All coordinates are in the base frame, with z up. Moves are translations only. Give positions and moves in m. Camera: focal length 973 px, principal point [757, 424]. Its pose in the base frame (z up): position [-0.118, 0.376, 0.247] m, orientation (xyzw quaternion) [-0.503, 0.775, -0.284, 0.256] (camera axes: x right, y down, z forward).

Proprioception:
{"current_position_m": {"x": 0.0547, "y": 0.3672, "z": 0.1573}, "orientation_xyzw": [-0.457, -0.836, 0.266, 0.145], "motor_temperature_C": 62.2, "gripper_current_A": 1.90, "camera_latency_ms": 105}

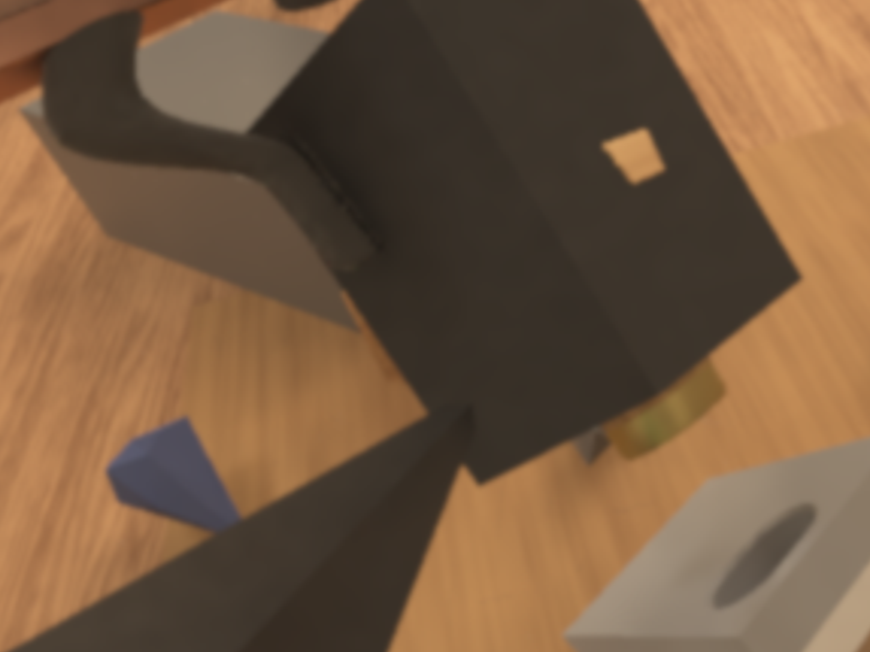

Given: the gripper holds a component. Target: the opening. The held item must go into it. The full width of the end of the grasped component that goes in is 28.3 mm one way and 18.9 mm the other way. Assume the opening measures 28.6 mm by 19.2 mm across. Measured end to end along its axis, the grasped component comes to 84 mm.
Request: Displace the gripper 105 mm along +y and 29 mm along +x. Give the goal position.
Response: {"x": 0.0837, "y": 0.4722, "z": 0.1573}
